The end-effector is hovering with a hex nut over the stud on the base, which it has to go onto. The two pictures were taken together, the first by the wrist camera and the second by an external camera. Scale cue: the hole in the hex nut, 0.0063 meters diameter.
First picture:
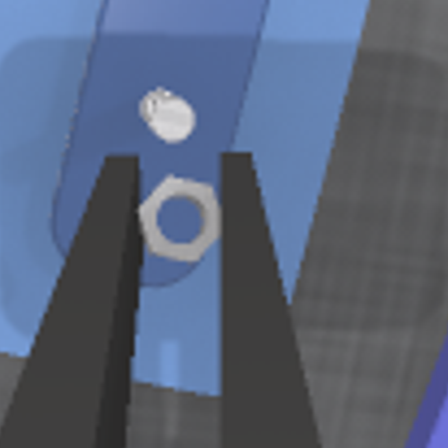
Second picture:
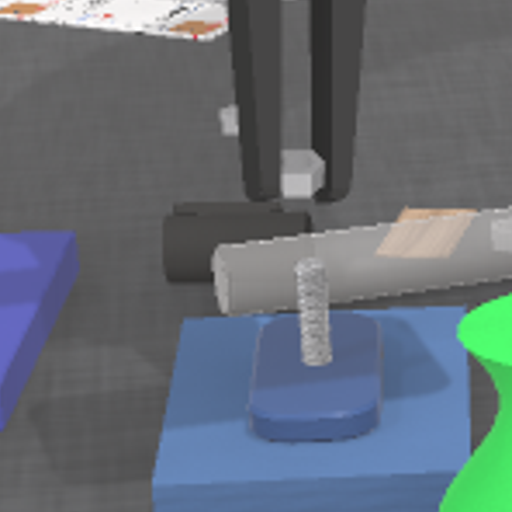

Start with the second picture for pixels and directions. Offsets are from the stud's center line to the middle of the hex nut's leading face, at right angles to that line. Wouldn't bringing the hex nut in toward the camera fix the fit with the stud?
Yes
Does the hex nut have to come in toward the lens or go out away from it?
in
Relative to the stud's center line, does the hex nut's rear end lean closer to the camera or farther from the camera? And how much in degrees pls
Closer, 15 degrees
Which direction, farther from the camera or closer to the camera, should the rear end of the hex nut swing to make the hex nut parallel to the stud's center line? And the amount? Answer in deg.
Farther, 15 degrees
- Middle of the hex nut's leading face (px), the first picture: (177, 221)
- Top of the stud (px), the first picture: (173, 120)
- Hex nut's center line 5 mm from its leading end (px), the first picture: (181, 218)
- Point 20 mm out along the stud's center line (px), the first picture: (191, 136)
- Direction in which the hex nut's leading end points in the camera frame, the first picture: [-0.15, 0.14, 0.98]
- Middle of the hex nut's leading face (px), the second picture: (297, 184)
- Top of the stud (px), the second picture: (310, 262)
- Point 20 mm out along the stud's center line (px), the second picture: (302, 164)
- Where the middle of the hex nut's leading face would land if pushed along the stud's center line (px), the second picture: (302, 244)
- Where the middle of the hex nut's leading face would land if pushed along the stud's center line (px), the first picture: (167, 205)
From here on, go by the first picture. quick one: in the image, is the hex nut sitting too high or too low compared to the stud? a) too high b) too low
b
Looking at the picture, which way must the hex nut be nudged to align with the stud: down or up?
Up
